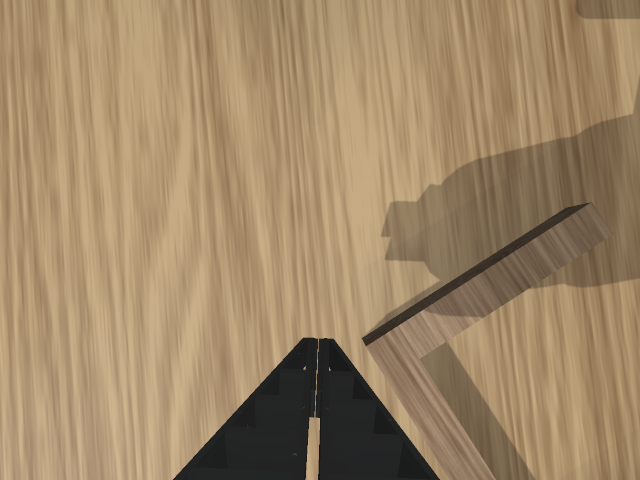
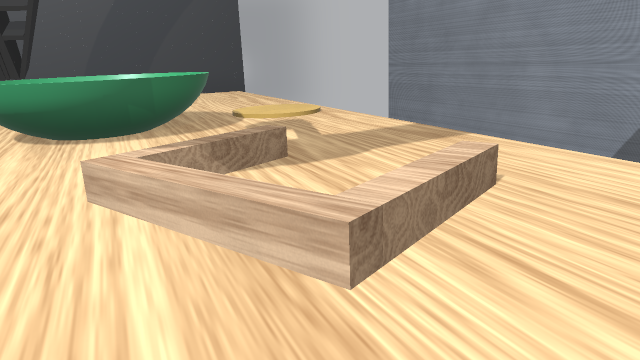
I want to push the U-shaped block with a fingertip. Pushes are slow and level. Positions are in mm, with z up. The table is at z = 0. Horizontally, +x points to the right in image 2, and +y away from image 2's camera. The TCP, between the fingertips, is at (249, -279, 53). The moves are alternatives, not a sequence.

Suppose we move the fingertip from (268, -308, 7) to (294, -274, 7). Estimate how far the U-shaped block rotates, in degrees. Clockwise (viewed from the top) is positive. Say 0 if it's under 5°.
12

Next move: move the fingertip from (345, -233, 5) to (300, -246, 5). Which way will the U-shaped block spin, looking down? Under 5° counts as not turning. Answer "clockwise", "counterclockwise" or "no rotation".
counterclockwise

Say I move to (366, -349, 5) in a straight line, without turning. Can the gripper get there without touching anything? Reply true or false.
false

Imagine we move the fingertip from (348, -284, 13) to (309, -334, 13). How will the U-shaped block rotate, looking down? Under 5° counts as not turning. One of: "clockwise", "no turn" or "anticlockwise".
no turn
